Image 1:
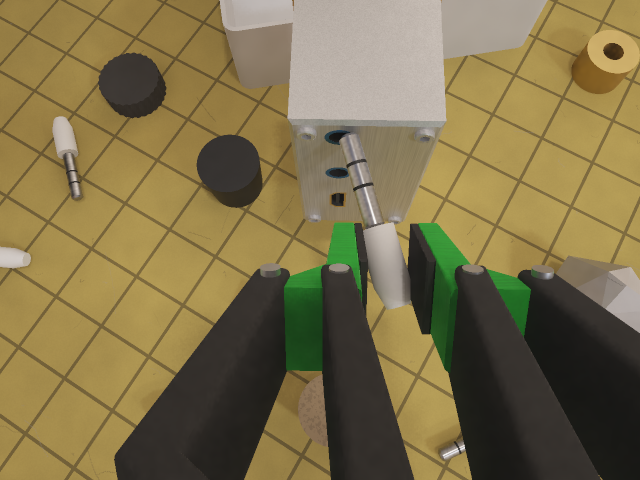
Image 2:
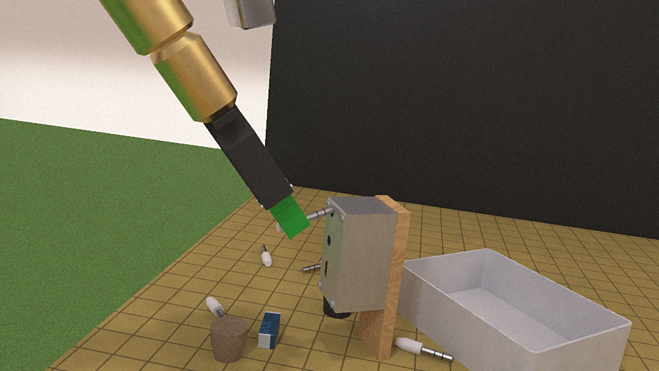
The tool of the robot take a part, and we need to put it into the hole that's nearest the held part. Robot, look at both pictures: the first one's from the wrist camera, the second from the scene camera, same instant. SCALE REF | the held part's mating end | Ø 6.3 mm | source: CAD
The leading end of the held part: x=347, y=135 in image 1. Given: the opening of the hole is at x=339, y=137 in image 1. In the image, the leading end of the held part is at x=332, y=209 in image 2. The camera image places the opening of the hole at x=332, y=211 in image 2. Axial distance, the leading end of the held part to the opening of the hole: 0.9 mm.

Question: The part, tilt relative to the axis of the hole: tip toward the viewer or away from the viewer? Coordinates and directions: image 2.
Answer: Away
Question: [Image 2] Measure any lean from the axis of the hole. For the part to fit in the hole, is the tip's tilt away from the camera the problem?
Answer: Yes
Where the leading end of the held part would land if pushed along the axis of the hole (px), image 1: x=348, y=132
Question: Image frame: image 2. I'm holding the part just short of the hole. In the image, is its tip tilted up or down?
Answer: Up
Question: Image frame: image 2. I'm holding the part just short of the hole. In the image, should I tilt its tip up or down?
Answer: Down
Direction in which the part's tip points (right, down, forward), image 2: [0.81, -0.25, 0.53]
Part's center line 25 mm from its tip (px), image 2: x=308, y=217
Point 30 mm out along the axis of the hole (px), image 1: x=337, y=228
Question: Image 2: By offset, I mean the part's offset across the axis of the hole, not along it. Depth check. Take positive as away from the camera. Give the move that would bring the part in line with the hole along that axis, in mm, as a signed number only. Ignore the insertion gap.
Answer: +3.4
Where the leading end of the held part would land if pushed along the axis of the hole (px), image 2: x=333, y=209
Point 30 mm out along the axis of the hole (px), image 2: x=298, y=212
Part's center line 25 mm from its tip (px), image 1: x=370, y=212
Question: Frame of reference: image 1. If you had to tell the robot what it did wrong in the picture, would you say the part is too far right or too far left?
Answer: I'd say it's too far right.
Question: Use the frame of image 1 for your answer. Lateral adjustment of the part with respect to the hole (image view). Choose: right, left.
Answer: Left
